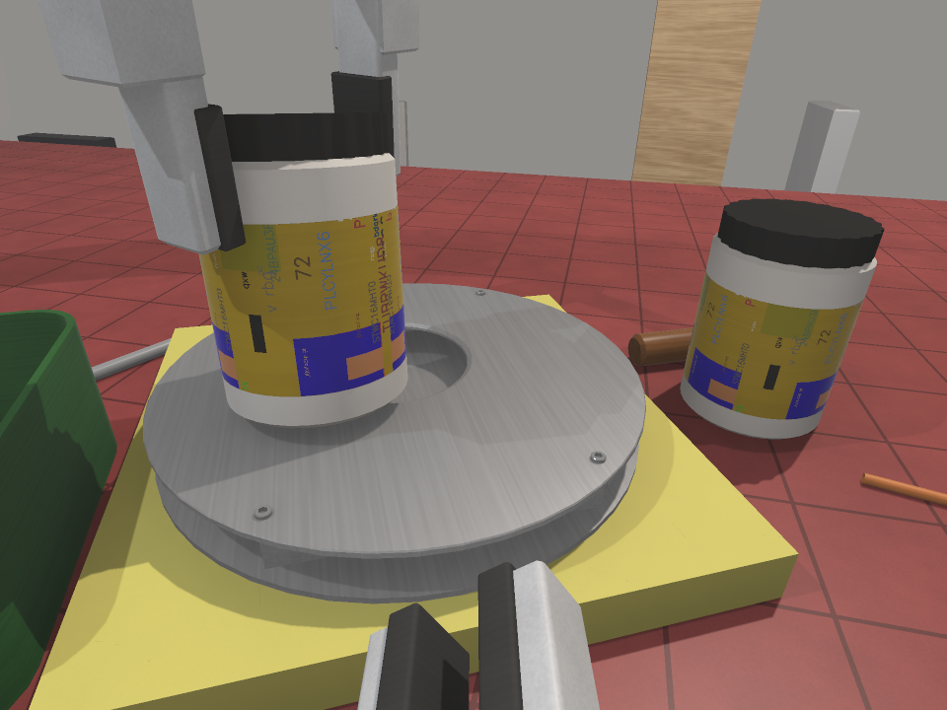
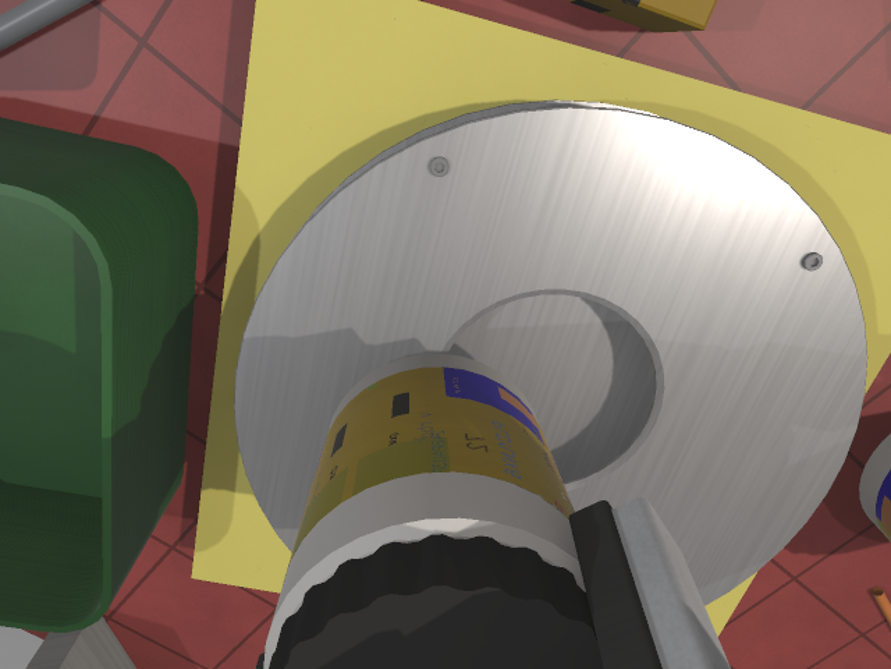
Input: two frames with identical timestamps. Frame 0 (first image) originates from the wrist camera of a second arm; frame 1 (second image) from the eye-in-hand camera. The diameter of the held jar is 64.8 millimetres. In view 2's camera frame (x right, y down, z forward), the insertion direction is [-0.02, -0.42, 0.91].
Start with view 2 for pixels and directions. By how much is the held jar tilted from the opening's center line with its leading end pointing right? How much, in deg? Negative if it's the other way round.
-2

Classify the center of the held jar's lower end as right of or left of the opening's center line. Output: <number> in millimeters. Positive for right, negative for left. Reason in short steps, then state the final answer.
Leading end at (434, 452), opening at (545, 399)
Gap along the axis ≈ 3.6 mm
Pushed straight in, it lands at (434, 445)
Its miss has a component of 116.8 px left
Scale that way ≈ 3.32 px/mm
Offset = 116.8 / 3.32 = 35.2 mm
Answer: -35.2

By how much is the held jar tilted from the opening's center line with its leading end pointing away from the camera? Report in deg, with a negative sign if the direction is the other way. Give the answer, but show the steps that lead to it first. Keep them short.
If it were straight, the held jar would be seen about 35° from end-on
It's seen about 29° from end-on
Its tail end leans 35 - 29 = 6° towards the camera, so its leading end points away from the camera
Answer: 6

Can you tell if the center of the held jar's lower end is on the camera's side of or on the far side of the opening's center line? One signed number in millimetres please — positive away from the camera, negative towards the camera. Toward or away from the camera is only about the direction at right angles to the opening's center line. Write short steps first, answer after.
View 2: leading end at (434, 452), opening at (545, 399)
View 1: leading end at (320, 387), opening at (388, 358)
Let g be the gap along the axis, d the offset away from view 2's camera, and s the offset to the right in view 2
s ≈ -35.2 mm
In view 2 it looks 5.6 mm out along the axis: 0.53 g + 0.83 d + 0.15 s = 5.6
In view 1 it looks -9.6 mm out along the axis: 0.88 g - 0.42 d + 0.24 s = -9.6
Solving: g = 3.8 mm, d = 10.7 mm
Answer: 10.7

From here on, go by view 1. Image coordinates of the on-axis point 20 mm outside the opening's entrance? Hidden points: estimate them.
(386, 314)

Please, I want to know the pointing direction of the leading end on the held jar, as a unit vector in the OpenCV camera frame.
[0.01, 0.92, 0.38]

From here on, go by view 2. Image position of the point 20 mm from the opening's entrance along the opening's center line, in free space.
(557, 438)

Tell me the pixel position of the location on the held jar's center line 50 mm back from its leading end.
(440, 561)

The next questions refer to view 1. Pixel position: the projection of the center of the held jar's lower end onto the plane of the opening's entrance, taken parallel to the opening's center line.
(321, 396)
